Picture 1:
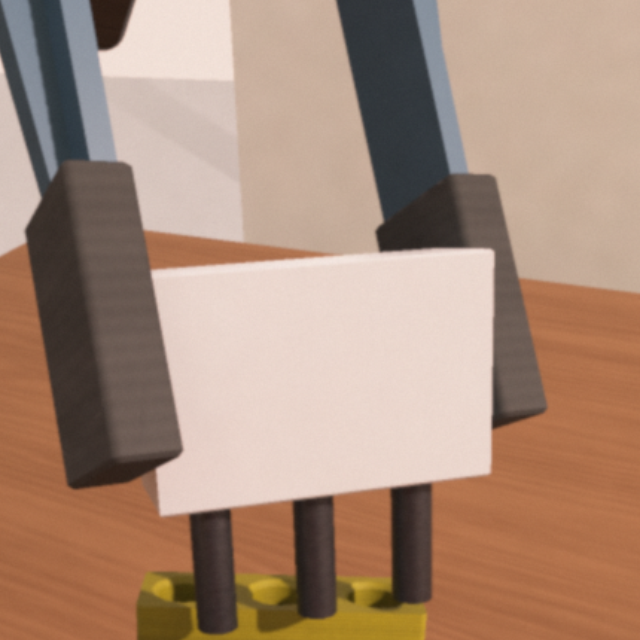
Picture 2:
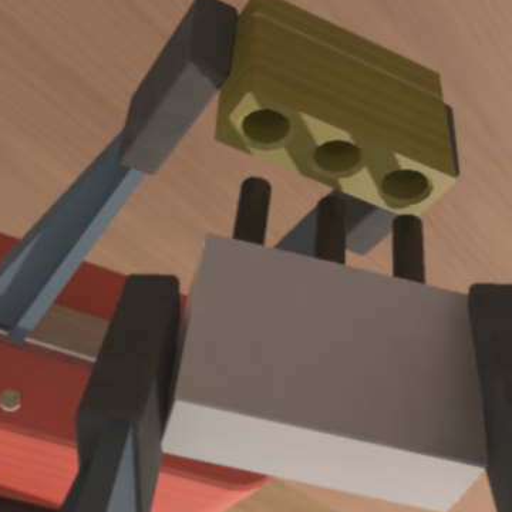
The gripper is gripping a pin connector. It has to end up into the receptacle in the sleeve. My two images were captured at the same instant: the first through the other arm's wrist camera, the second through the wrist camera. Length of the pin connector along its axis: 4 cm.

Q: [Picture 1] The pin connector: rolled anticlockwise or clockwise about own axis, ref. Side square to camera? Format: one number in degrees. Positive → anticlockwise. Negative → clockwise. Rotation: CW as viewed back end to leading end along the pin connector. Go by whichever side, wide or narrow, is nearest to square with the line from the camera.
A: 18
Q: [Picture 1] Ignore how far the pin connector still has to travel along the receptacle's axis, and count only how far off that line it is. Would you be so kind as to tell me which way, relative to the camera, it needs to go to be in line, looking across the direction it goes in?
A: Away from the camera
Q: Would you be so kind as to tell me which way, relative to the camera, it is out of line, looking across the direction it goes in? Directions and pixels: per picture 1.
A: Toward the camera
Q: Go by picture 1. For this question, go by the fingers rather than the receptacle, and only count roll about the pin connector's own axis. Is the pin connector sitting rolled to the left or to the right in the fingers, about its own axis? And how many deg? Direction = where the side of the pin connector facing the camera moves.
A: 14 degrees left
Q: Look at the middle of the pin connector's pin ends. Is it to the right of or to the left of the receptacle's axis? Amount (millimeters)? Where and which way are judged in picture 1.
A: 5 mm right
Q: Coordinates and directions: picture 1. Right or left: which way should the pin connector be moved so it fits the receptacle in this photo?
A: left
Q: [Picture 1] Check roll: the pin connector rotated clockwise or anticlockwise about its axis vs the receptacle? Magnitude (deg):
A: 15 degrees anticlockwise
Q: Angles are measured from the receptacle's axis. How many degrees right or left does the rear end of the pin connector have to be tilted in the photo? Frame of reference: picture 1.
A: 4° right.
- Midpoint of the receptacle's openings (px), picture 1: [279, 591]
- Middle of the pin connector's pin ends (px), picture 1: [317, 611]
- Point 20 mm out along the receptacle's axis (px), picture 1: [284, 438]
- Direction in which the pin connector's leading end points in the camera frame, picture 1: [0.07, 0.96, 0.26]
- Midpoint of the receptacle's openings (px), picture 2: [337, 159]
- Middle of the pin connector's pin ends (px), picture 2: [332, 205]
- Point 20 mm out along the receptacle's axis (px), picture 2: [340, 274]
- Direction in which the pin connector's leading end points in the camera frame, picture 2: [0.10, -0.65, 0.76]
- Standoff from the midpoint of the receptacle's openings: 1 mm
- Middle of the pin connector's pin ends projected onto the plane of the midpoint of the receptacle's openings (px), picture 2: [332, 200]
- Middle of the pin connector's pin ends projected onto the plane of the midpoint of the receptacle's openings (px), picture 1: [316, 620]
